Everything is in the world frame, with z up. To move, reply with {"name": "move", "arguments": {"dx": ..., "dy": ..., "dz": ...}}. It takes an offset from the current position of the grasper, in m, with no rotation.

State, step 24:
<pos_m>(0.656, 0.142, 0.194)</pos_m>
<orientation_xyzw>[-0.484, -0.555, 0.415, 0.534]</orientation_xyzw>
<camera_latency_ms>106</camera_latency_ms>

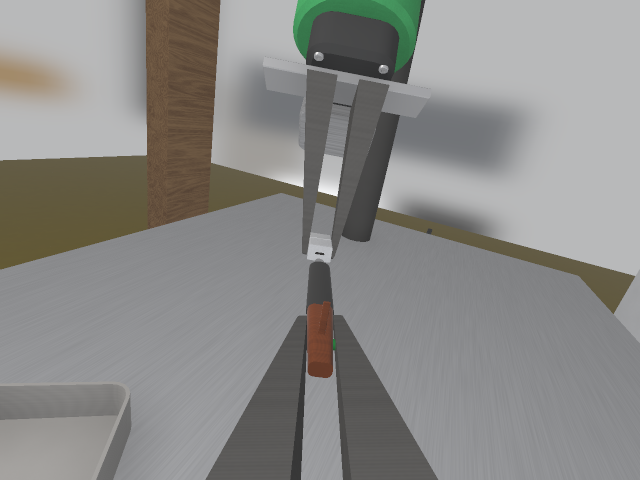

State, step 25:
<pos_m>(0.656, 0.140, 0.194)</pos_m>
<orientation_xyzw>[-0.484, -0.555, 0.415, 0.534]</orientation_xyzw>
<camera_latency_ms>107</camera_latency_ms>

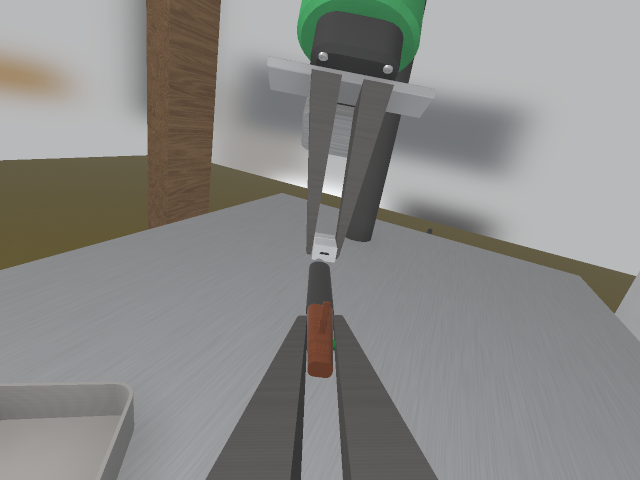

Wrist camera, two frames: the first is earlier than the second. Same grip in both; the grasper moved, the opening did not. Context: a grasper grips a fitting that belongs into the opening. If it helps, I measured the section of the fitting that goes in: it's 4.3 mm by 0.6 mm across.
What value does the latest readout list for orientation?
[-0.484, -0.555, 0.415, 0.534]
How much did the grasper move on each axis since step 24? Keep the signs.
(0.000, -0.002, 0.000)
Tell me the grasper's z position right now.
0.194 m
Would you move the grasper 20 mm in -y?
{"name": "move", "arguments": {"dx": 0.000, "dy": -0.020, "dz": 0.000}}
